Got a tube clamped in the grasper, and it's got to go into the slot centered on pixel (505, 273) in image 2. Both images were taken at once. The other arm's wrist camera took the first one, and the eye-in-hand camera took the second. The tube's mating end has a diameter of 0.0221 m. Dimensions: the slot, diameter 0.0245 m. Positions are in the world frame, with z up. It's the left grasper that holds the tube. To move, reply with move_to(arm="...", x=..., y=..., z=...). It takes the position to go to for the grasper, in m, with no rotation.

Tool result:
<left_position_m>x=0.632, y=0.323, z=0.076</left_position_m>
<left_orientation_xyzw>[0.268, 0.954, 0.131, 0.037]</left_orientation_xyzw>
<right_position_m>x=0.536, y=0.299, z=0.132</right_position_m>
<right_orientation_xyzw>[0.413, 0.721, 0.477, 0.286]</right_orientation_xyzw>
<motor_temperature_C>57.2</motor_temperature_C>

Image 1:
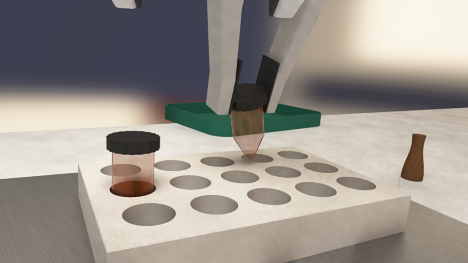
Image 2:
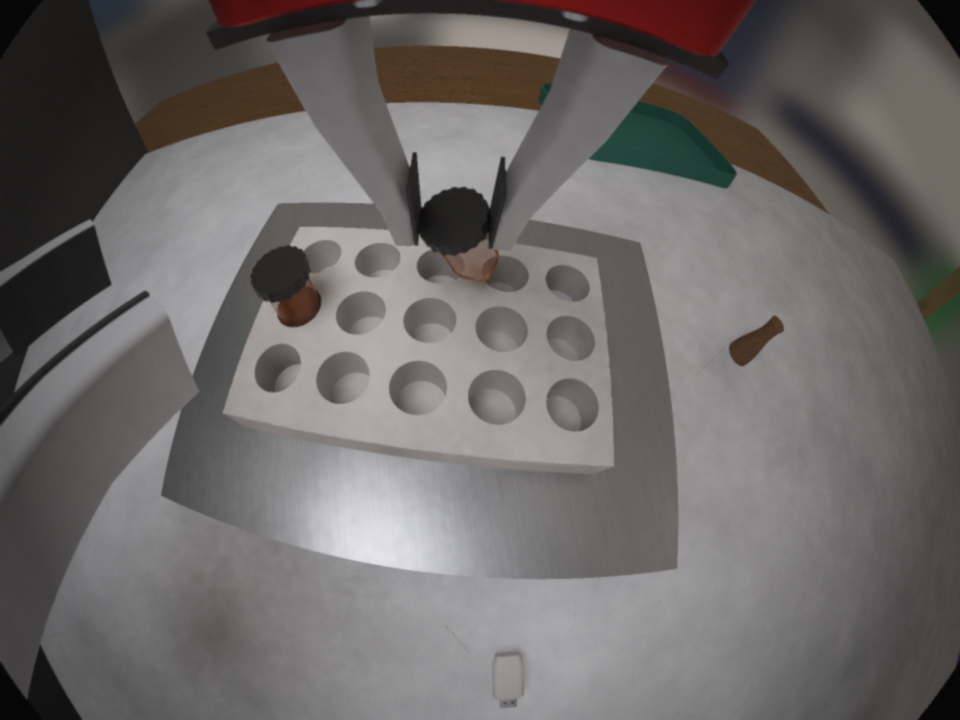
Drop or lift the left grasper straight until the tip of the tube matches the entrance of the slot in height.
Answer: move_to(arm="left", x=0.632, y=0.323, z=0.072)
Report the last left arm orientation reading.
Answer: [0.268, 0.954, 0.131, 0.037]
